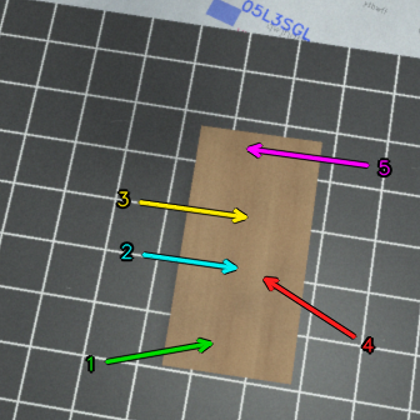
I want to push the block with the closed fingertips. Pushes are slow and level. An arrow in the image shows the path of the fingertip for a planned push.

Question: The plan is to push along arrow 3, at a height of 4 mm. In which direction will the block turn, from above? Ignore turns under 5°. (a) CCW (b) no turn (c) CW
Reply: c
